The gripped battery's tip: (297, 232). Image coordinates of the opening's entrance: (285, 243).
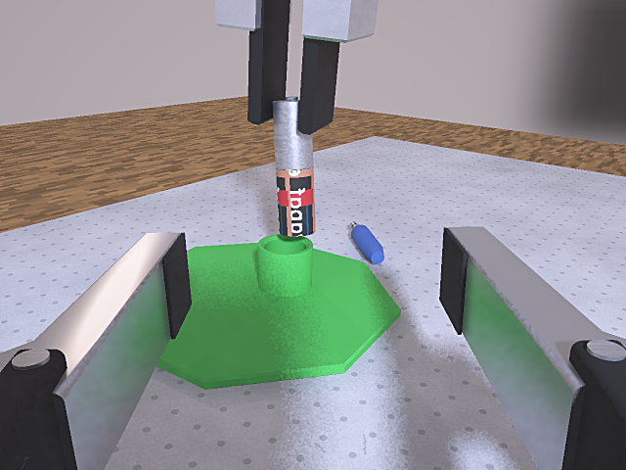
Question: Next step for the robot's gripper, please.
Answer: Swing the gripped battery's top 3 degrees to the right and 6 degrees nearer to the camera, pivoting on its bottom. Shift the gripped battery 0.5 cm to the left and 0.1 cm nearer to the camera. Then push it straight in.
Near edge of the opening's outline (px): (285, 252)
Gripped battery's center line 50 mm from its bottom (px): (291, 100)
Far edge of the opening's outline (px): (285, 236)
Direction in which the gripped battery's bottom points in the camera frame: [0.04, 0.96, 0.26]
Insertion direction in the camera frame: [-0.02, 0.93, 0.37]
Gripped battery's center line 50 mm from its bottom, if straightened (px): (299, 101)
